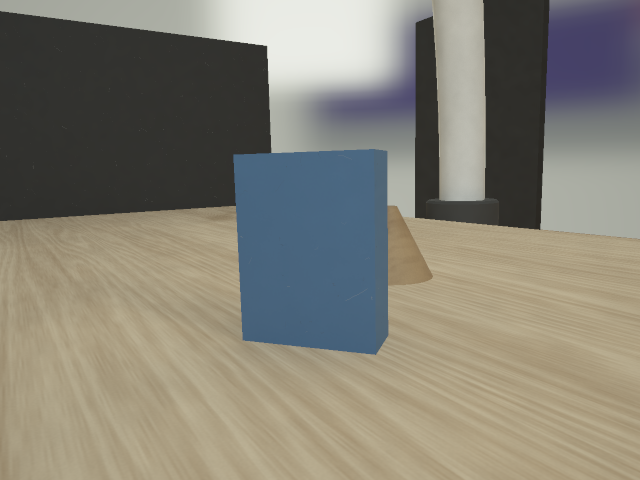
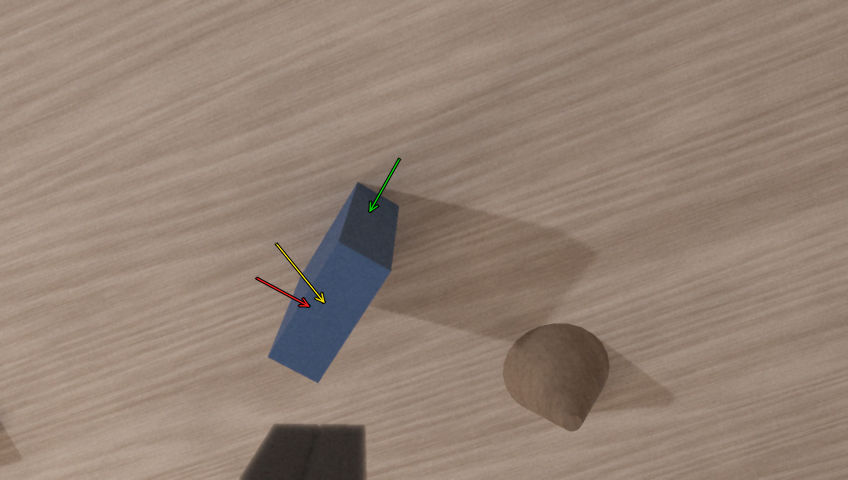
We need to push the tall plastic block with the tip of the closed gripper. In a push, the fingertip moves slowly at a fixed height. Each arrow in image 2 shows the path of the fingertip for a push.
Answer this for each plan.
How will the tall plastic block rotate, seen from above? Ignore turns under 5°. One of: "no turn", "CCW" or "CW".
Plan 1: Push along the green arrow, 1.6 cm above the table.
no turn
